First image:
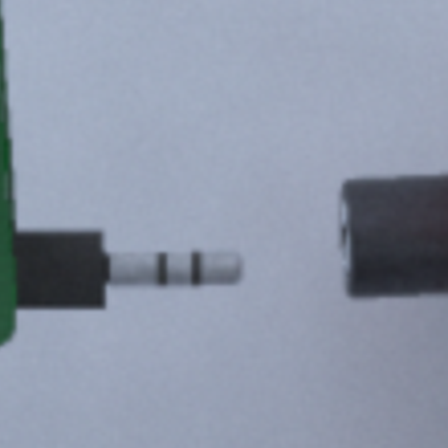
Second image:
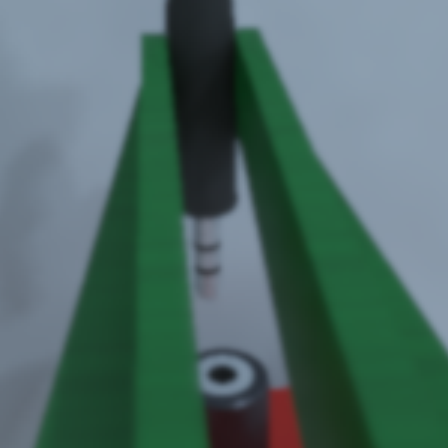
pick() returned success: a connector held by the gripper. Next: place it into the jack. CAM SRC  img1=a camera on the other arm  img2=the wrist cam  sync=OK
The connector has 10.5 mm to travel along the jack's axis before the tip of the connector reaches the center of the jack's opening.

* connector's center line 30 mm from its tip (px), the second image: x=201, y=84
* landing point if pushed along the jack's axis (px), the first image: x=344, y=263
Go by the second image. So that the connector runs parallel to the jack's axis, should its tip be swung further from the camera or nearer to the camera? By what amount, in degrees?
nearer, 4°
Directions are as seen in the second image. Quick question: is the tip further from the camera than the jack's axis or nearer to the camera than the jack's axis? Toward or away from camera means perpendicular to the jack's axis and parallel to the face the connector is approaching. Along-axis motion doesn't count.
further
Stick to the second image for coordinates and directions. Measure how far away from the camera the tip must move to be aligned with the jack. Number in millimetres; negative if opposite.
-2.6
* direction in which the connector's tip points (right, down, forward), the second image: [0.06, 0.91, 0.41]
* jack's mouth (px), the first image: x=344, y=239
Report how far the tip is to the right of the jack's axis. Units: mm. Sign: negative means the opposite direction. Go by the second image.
-1.4
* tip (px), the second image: x=208, y=294
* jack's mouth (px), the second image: x=222, y=374
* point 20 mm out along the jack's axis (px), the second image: x=217, y=240
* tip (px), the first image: x=241, y=268
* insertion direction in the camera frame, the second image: [0.06, 0.94, 0.35]
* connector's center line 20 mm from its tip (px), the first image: x=45, y=270
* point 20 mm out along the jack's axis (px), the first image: x=147, y=248
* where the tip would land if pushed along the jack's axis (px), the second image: x=211, y=362
